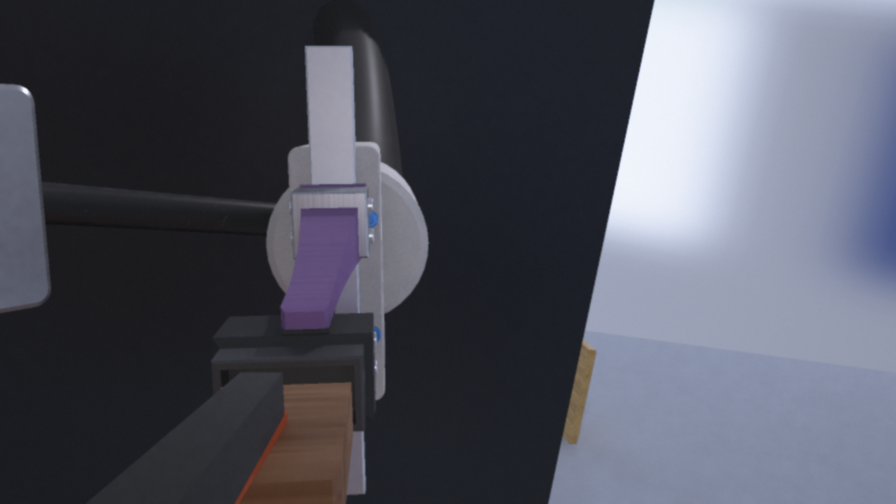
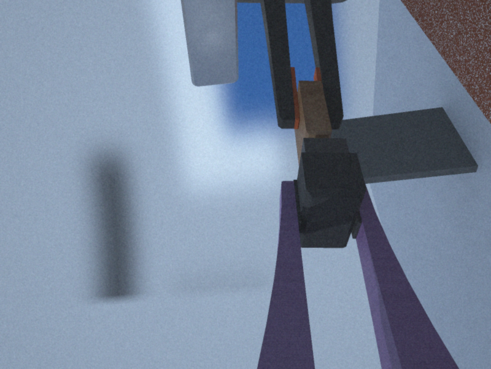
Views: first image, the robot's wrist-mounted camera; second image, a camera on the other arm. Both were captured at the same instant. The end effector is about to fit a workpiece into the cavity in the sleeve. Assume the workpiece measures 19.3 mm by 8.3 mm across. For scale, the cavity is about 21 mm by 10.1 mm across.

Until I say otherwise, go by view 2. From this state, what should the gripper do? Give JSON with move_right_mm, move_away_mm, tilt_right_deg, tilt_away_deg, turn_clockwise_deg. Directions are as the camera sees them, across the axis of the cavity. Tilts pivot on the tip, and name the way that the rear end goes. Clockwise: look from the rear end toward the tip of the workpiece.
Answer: {"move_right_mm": 0.5, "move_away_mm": -0.6, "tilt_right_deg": 0, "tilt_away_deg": 0, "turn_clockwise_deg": 0}

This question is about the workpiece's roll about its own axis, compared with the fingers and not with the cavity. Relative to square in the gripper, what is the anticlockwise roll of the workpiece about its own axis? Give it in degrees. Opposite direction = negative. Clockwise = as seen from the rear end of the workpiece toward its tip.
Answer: 0
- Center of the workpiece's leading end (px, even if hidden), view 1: [288, 408]
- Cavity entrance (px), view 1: [289, 397]
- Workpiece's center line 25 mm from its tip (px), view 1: [261, 488]
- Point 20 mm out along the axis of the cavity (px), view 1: [270, 451]
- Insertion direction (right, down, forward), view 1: [-0.09, -0.17, 0.98]
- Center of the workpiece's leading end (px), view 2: [315, 154]
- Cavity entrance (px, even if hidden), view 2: [318, 165]
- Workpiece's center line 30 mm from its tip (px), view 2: [306, 101]
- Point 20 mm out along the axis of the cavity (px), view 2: [312, 126]
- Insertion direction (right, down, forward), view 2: [-0.01, 0.74, -0.68]
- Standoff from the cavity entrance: 5.8 mm
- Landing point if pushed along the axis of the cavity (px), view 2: [317, 166]
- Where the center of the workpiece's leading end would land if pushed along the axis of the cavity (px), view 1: [293, 395]
